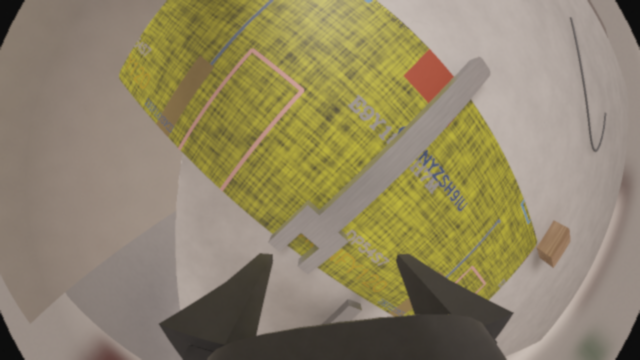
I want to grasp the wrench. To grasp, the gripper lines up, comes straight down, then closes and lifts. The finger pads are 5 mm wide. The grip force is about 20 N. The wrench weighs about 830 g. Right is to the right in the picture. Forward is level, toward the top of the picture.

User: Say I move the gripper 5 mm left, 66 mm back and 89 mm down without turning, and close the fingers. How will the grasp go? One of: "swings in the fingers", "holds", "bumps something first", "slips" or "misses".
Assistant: swings in the fingers

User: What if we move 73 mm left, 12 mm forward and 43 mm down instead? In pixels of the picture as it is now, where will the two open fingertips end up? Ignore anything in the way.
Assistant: [192, 203] and [273, 208]

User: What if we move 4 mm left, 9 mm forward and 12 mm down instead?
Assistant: [268, 231] and [385, 233]

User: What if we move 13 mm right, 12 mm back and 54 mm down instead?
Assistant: [304, 231] and [388, 231]

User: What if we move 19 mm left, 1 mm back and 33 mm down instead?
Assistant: [254, 230] and [352, 233]

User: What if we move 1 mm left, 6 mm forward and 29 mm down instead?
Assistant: [280, 223] and [382, 224]

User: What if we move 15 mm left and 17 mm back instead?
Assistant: [251, 279] and [366, 283]

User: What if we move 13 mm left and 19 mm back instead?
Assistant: [253, 282] and [368, 285]
